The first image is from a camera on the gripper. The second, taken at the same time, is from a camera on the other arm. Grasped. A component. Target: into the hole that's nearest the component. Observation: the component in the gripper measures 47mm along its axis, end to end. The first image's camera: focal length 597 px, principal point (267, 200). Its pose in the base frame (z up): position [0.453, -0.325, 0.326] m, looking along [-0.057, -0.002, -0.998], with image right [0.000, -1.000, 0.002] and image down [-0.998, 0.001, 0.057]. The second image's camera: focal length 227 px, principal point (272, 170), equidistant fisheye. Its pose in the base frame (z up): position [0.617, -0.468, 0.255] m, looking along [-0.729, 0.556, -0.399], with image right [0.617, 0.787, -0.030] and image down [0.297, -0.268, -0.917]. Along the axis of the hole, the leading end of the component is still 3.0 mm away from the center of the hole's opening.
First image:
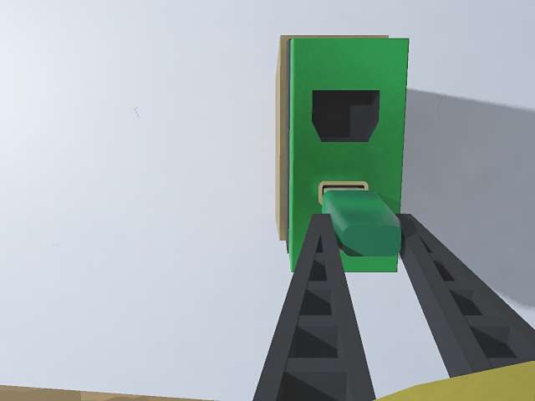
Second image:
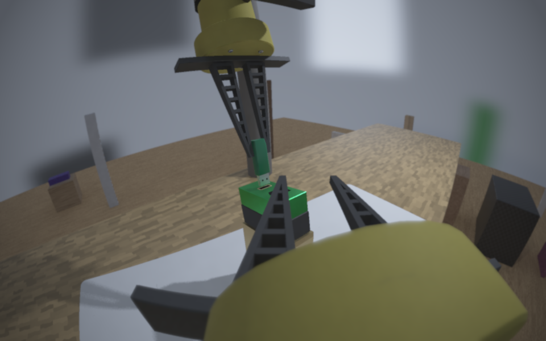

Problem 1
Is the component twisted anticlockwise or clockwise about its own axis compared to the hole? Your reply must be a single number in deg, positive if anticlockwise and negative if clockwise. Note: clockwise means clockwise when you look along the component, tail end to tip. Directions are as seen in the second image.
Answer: 0
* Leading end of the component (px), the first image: (343, 195)
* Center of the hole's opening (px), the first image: (343, 193)
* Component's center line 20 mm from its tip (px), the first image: (353, 211)
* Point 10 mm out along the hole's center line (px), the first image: (347, 200)
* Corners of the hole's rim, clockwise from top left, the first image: (322, 184), (364, 184), (363, 201), (322, 201)
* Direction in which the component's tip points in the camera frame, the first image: [-0.01, -0.22, 0.97]
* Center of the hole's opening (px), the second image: (264, 187)
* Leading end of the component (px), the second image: (264, 184)
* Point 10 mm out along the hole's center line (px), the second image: (263, 178)
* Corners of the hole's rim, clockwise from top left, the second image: (258, 188), (268, 184), (270, 185), (261, 189)
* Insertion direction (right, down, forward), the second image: [0.13, 0.95, 0.27]
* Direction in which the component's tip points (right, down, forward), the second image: [0.14, 0.95, 0.27]
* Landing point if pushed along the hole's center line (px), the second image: (264, 187)
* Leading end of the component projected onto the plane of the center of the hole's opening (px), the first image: (342, 193)
